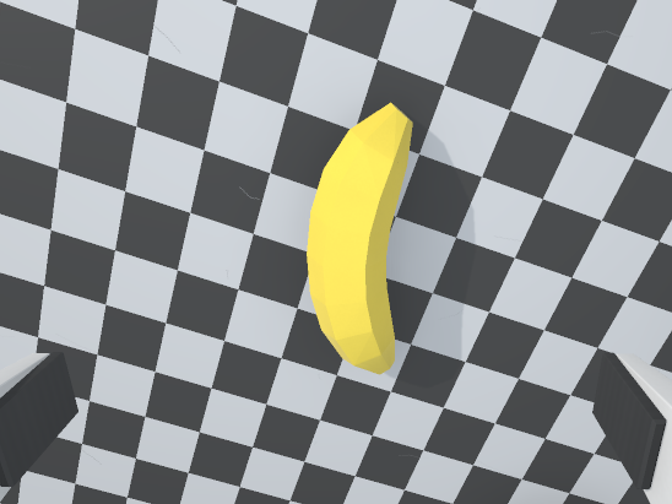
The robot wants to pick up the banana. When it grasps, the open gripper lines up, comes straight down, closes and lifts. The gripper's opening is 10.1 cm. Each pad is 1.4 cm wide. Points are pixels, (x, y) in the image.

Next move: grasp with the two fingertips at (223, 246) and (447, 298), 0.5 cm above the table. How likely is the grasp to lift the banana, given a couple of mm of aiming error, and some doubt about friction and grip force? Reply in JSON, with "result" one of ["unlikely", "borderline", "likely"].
{"result": "likely"}
